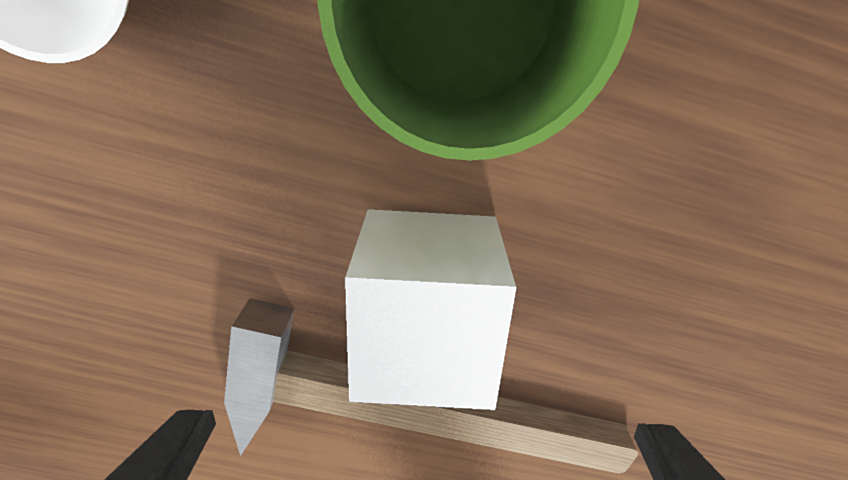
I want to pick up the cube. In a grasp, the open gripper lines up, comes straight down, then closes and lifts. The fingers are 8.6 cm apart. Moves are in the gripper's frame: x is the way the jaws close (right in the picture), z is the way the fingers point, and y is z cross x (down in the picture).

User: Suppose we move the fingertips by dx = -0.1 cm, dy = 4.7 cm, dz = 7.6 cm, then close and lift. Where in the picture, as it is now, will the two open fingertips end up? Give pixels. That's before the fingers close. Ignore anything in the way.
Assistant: (316, 347) and (531, 353)

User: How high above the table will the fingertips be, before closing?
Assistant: 6.7 cm

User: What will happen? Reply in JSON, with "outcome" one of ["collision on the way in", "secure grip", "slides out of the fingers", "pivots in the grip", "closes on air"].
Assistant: {"outcome": "closes on air"}

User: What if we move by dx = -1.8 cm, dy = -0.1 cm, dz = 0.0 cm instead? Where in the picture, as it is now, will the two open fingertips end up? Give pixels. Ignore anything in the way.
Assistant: (128, 409) and (548, 422)

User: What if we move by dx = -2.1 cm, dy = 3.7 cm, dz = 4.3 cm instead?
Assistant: (230, 388) and (493, 396)
